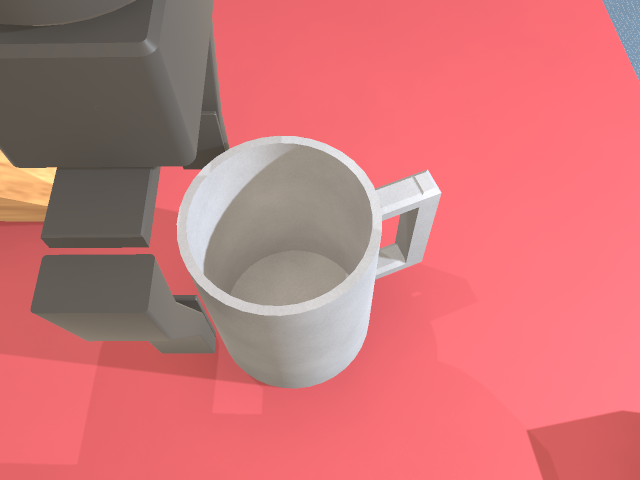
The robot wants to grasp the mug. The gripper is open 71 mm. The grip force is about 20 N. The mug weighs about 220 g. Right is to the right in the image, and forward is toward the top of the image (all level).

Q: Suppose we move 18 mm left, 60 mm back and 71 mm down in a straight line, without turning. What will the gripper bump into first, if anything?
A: The mug
